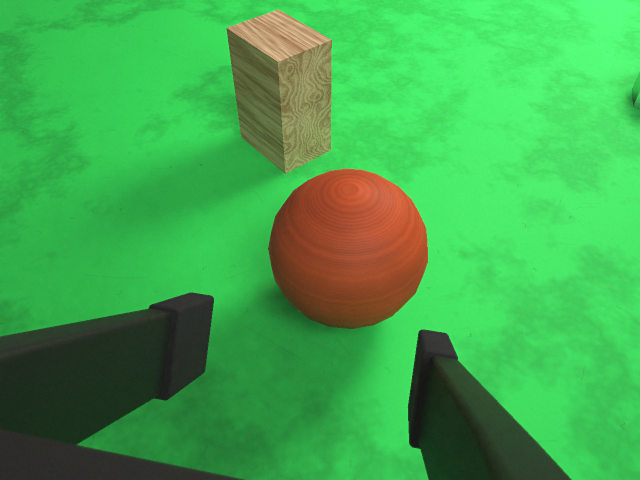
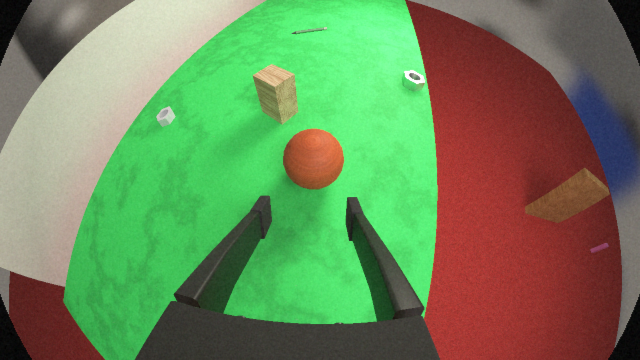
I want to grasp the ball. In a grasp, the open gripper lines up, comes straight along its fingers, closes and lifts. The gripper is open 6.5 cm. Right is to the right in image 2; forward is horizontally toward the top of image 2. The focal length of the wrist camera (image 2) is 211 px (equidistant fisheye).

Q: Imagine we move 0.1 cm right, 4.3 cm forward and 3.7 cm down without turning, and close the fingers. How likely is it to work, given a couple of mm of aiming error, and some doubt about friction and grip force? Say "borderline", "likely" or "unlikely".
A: borderline

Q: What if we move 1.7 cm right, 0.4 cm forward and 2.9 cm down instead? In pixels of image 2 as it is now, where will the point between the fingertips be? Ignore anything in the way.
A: (326, 215)

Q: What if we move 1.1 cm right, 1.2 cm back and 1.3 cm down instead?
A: (320, 227)

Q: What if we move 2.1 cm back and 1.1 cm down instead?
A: (308, 236)

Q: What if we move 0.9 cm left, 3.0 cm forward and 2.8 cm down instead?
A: (301, 191)
